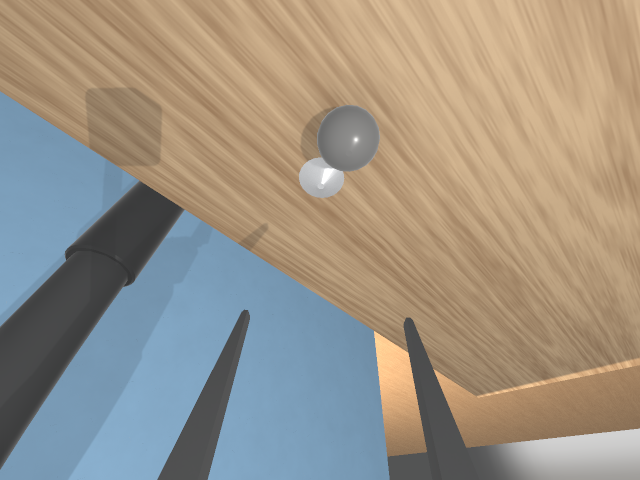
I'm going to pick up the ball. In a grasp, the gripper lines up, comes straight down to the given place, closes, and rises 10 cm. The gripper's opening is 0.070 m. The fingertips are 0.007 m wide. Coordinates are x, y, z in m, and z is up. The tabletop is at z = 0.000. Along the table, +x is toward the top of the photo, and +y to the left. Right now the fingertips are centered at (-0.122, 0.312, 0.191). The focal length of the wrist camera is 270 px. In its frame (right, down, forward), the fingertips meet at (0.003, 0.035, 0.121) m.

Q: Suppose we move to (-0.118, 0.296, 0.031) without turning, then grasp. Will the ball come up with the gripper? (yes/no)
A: yes

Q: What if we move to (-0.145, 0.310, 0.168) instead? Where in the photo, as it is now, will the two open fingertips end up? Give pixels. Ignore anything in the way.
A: (269, 299) and (392, 305)

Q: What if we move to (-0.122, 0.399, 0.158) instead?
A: (108, 254) and (232, 259)
